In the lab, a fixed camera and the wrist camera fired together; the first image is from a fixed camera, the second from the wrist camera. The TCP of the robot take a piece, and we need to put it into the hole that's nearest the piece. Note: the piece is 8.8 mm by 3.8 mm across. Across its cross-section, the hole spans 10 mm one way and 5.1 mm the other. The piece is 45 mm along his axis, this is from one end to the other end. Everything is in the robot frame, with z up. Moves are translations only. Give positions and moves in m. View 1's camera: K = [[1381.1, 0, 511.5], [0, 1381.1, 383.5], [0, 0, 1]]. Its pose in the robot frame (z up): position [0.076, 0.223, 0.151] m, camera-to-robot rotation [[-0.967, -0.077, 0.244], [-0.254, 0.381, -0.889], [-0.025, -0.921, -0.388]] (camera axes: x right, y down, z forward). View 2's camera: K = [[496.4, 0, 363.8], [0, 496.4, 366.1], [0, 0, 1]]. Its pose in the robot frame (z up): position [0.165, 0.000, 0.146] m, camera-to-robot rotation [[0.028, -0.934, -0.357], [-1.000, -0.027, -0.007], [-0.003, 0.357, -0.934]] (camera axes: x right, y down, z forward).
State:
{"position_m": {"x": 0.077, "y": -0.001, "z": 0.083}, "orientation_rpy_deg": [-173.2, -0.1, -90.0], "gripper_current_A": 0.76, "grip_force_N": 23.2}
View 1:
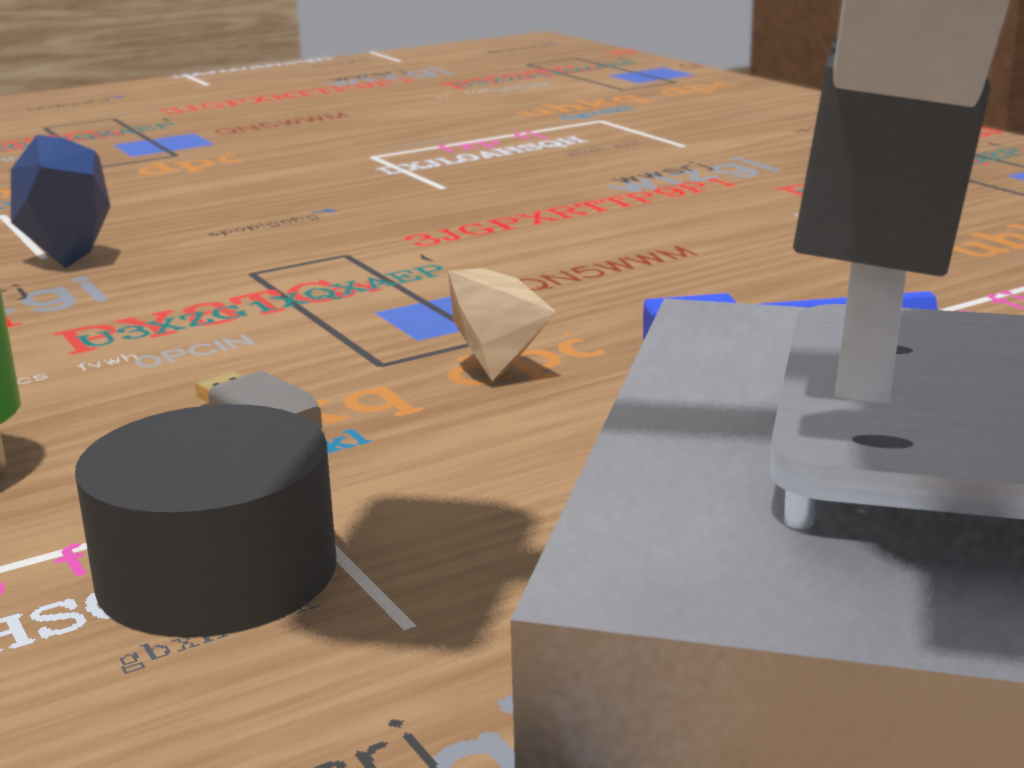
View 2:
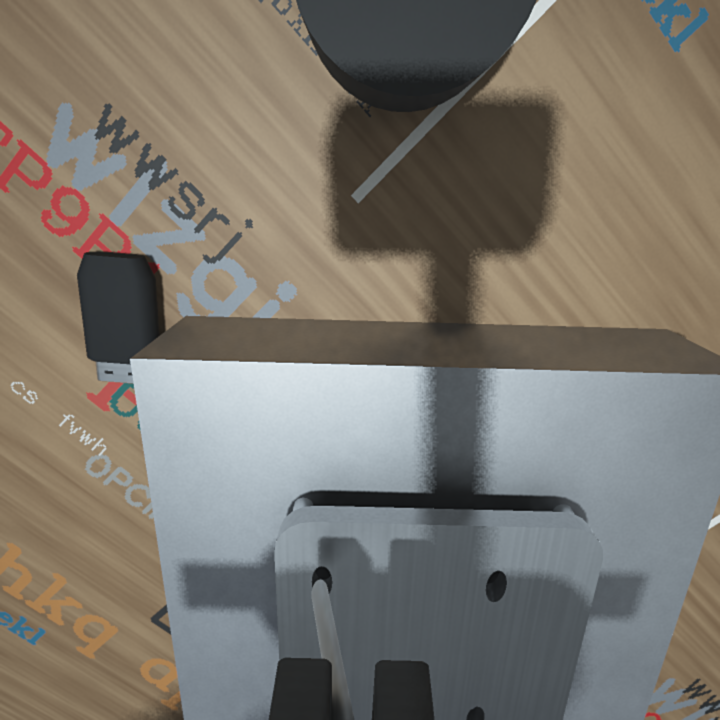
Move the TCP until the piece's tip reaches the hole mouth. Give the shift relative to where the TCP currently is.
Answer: {"x": -0.004, "y": 0.000, "z": -0.007}
